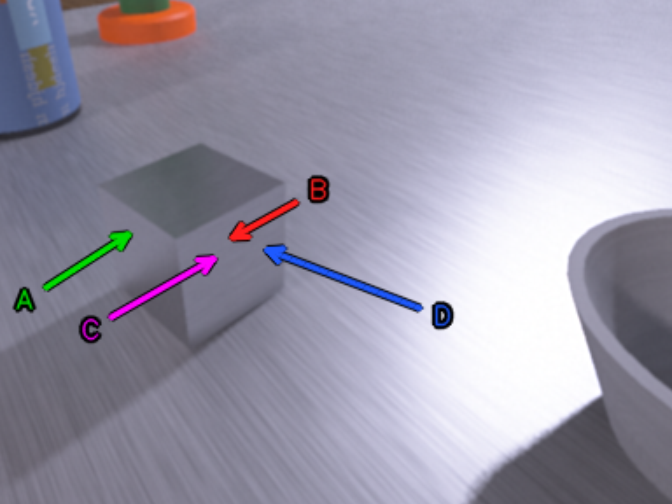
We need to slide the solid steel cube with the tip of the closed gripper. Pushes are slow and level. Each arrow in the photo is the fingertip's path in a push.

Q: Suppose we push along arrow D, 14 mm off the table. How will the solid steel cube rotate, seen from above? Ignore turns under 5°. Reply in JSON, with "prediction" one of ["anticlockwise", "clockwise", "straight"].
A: {"prediction": "anticlockwise"}
